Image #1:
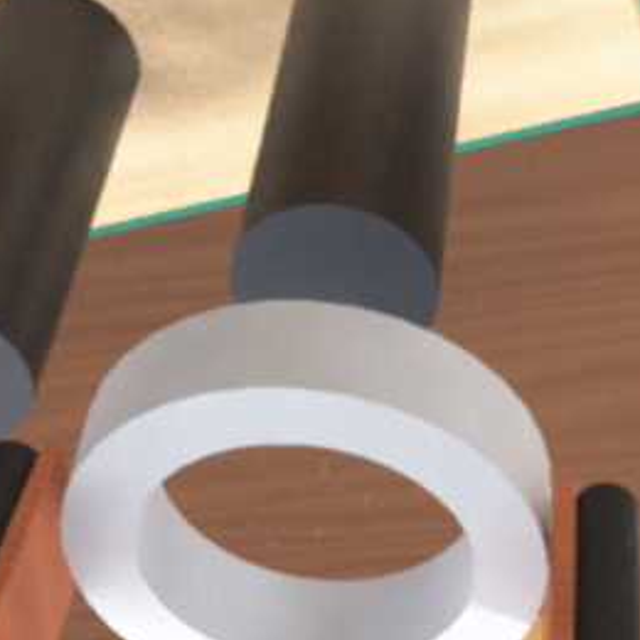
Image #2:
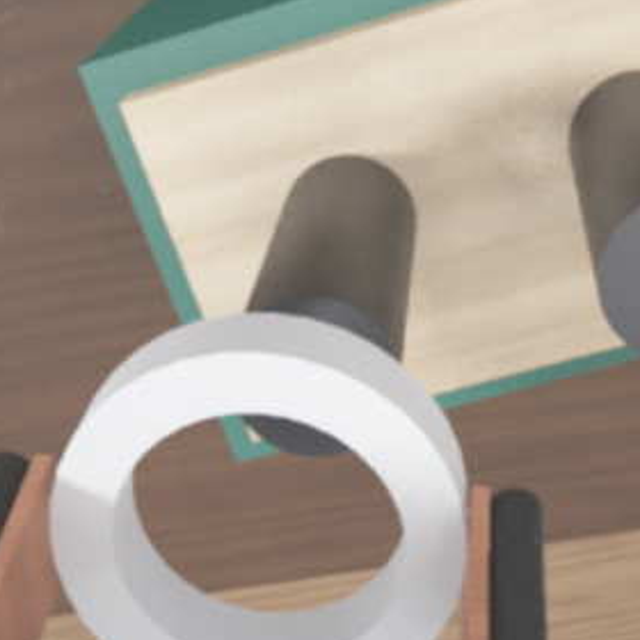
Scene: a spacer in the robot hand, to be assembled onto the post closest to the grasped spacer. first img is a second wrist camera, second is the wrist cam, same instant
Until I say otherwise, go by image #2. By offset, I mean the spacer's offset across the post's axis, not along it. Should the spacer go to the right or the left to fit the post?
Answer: It should go to the right.

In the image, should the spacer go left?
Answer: No

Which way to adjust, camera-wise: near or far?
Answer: Near.

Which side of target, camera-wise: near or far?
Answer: Far.
